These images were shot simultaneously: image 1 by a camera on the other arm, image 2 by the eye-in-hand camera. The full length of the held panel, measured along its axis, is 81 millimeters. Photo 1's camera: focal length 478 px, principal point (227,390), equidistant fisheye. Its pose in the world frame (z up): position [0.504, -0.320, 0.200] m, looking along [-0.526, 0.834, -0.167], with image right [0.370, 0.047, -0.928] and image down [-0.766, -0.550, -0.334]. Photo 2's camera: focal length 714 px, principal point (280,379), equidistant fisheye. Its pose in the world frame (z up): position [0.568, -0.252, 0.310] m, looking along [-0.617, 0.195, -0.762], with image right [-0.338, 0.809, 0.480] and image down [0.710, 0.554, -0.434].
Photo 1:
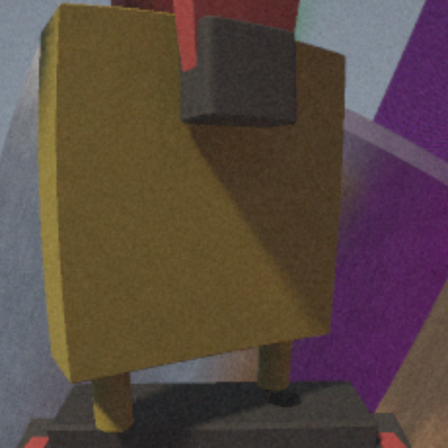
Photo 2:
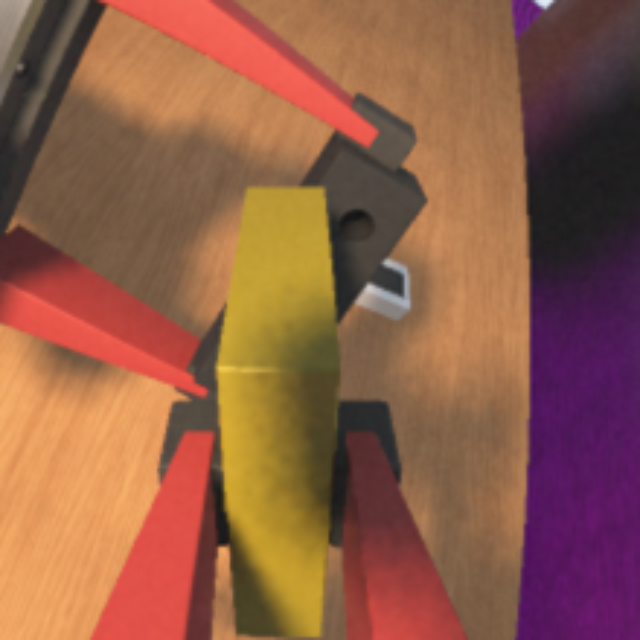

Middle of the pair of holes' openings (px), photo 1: (200,399)
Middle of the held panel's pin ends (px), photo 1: (200,403)
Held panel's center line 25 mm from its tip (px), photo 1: (200,297)
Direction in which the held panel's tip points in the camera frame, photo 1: [-0.02, 0.91, 0.42]
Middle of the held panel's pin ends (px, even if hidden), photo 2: (285,283)
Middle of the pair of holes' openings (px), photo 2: (311,291)
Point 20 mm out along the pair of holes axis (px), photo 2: (314,332)
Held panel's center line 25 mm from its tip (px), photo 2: (283,337)
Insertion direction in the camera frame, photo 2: [0.01, -0.57, 0.82]
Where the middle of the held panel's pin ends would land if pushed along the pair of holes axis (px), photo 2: (285,278)
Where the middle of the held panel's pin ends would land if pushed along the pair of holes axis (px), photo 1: (200,413)
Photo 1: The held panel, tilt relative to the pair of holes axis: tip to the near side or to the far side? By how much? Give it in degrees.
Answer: 0°
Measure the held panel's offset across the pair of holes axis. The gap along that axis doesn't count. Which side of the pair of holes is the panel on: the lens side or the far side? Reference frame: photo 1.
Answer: the lens side
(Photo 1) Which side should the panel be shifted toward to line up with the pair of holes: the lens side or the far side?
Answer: the far side
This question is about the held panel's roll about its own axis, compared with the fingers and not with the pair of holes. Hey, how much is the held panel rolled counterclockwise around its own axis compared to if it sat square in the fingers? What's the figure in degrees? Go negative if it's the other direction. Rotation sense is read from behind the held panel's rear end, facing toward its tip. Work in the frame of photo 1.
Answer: 0
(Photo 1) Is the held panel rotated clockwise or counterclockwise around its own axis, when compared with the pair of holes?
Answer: Counterclockwise
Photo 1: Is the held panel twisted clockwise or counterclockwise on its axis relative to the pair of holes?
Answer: Counterclockwise
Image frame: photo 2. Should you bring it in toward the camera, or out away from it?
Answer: Out away from it
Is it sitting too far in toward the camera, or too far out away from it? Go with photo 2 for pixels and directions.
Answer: Too far in toward the camera
